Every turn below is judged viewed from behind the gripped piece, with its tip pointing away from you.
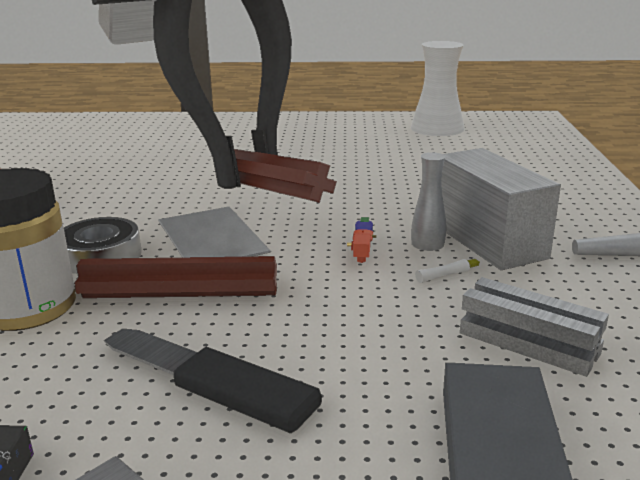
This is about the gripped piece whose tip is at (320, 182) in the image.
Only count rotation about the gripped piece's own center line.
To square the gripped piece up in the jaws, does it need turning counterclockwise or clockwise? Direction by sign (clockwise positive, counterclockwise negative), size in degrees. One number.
27
